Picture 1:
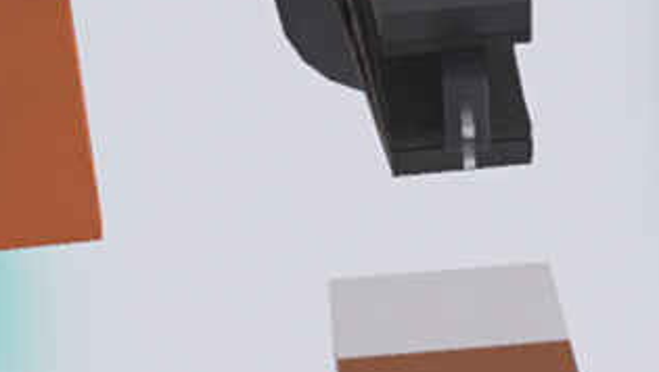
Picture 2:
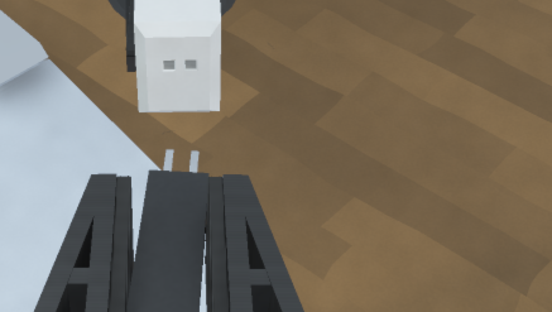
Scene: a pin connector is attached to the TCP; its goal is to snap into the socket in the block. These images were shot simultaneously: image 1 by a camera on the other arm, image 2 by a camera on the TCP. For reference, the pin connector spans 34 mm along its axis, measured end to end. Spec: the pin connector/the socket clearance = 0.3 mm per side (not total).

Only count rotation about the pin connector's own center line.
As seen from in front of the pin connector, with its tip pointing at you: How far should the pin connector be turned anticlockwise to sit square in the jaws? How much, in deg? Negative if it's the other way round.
0
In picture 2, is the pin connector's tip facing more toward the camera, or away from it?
away
